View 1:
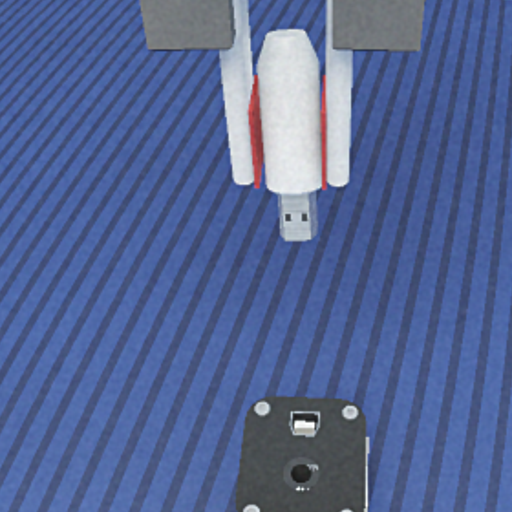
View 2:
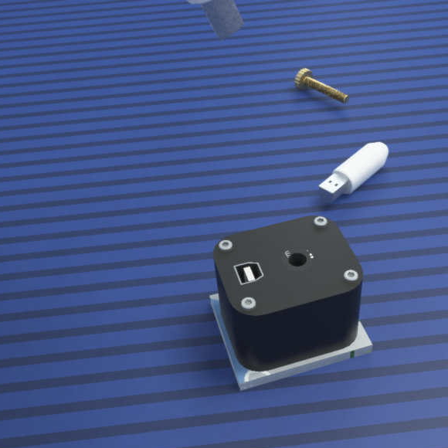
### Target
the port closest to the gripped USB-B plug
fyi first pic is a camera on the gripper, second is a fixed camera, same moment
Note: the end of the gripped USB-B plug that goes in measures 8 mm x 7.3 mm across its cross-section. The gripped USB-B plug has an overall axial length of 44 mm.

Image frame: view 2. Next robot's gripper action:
Swing the gripped USB-B plug's upper end 18° right and 8° farther from the camera, pivoting on its bottom. Shift the gripped USB-B plug 1.1 mm closer to the camera. Then guide it straight in.
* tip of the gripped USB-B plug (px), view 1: [299, 233]
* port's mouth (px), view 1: [304, 423]
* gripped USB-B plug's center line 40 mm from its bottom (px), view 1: [287, 54]
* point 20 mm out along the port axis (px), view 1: [302, 393]
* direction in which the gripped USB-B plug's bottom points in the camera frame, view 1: [0.04, 0.89, 0.46]
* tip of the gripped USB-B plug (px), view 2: [228, 26]
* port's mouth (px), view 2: [249, 272]
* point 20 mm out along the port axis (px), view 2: [245, 230]
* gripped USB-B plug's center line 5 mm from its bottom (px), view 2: [220, 10]
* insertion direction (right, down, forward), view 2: [0.04, 0.72, 0.69]
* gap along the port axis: 90.4 mm
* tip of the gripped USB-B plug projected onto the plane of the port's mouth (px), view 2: [248, 269]
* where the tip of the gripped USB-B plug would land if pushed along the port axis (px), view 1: [308, 424]
